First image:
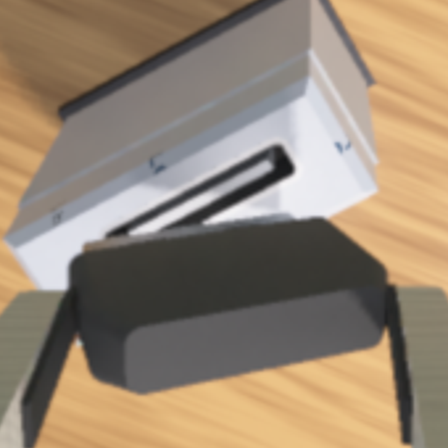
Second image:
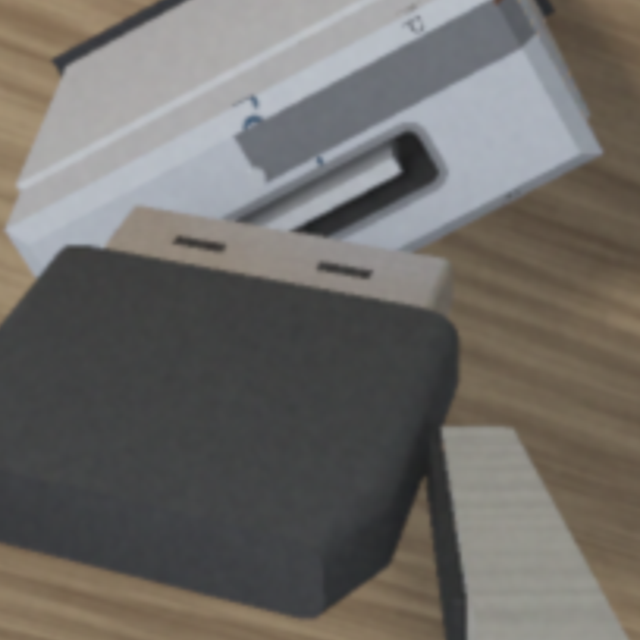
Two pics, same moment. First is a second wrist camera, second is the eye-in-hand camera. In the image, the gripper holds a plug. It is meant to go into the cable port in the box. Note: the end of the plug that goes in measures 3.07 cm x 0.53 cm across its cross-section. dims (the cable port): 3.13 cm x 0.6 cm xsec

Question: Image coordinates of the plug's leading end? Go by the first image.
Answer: [190, 243]
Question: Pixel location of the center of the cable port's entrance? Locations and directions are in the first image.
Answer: [199, 203]
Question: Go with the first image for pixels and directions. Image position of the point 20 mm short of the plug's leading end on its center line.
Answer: [226, 292]
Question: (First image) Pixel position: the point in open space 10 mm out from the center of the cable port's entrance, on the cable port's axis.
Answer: [192, 237]
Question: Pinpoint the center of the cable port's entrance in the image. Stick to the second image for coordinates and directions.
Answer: [285, 227]
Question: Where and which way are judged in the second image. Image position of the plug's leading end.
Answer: [288, 254]
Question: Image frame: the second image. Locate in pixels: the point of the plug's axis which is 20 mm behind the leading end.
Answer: [203, 401]
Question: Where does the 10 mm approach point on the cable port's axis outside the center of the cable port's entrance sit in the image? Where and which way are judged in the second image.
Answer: [284, 274]
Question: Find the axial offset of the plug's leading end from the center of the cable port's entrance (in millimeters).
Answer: 9.1
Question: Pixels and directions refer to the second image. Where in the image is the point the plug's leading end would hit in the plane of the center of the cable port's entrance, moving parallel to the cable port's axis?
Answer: [289, 211]
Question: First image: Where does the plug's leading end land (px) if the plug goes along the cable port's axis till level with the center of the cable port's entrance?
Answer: [197, 213]
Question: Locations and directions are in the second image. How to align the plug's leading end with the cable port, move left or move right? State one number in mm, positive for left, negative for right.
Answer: 0.4
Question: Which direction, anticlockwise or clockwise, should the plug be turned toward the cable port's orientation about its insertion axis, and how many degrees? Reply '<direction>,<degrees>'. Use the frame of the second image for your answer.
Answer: anticlockwise,29
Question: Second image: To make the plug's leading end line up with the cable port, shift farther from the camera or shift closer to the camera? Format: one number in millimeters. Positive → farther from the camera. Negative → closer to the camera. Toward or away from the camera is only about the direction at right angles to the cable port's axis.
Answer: 1.6
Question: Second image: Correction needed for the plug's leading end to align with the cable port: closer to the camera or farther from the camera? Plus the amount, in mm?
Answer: 1.6 mm farther
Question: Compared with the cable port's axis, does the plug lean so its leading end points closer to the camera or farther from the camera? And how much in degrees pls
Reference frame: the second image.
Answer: 12 degrees closer
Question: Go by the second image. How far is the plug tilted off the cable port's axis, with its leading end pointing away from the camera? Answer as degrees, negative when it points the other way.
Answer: -12
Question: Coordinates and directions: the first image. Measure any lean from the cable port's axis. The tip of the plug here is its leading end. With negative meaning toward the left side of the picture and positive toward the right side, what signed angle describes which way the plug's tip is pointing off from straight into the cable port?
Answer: -17°
